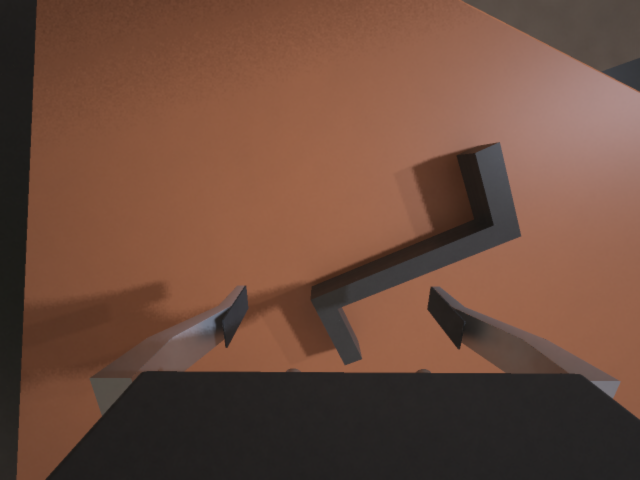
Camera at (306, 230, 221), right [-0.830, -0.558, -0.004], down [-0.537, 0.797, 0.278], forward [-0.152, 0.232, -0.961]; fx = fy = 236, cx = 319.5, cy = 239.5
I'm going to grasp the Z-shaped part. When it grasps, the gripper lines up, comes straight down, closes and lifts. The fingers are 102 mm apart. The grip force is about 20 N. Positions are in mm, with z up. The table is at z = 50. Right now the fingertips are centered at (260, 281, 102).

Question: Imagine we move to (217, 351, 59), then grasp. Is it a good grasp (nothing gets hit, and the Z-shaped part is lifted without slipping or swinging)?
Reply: No.

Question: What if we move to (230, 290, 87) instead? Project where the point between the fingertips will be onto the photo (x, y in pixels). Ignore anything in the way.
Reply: (365, 319)

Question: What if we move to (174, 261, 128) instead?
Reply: (506, 382)
